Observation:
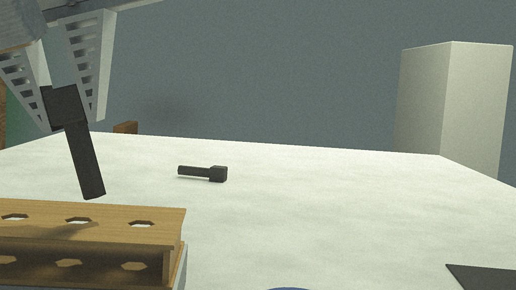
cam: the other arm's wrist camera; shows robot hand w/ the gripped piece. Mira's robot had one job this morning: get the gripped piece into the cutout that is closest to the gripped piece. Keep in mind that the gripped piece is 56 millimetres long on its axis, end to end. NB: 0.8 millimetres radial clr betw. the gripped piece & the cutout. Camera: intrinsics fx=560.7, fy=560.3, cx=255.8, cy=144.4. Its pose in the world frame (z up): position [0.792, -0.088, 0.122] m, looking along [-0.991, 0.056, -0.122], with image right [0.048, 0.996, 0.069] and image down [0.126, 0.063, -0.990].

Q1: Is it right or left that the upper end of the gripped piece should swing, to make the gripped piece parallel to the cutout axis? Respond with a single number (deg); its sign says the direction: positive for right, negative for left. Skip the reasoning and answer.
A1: 16
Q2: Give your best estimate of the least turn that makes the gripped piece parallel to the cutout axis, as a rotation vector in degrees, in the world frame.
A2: [-17, 0, 0]
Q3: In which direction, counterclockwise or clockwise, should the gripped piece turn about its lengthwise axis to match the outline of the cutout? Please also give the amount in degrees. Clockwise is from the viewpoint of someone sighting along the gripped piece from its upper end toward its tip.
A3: 3° counterclockwise
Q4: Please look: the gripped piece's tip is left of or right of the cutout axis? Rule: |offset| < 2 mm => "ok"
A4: right
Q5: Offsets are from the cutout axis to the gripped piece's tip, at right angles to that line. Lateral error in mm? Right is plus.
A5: 7.7 mm
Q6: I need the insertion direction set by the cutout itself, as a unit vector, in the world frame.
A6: [0.00, 0.00, -1.00]
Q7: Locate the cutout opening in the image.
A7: (78, 220)
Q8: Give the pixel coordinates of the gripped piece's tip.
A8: (95, 196)
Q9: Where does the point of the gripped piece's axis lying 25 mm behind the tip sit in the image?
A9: (81, 148)
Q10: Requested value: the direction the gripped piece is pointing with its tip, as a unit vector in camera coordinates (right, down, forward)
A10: [0.22, 0.96, 0.14]
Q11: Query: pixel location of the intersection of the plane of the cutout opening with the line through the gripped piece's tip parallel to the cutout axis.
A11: (94, 221)
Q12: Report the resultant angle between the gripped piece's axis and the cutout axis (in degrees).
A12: 17
